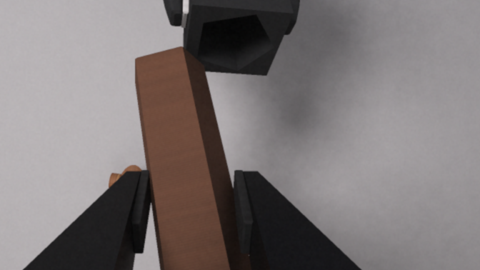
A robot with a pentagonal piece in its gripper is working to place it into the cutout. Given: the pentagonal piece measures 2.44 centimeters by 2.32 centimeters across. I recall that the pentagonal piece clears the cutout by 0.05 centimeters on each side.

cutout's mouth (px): [233, 44]
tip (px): [166, 66]
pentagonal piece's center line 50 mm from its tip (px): [194, 222]
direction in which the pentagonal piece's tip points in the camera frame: [-0.19, -0.88, 0.44]
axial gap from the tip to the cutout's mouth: 3 mm
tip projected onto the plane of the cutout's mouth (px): [166, 60]
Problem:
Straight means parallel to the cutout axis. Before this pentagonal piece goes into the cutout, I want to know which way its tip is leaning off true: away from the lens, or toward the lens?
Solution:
Toward the lens
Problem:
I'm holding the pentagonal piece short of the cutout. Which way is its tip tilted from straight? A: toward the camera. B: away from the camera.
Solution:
A
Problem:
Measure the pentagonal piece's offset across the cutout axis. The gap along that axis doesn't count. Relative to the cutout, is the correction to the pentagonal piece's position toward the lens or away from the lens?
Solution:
Toward the lens
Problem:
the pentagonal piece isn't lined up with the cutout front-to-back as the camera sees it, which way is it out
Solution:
back, away from the camera
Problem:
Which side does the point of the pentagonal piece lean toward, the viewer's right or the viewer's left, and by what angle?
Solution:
The viewer's left, 10°
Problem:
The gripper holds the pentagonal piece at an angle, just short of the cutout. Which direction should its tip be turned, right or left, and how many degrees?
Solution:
Right, 10 degrees
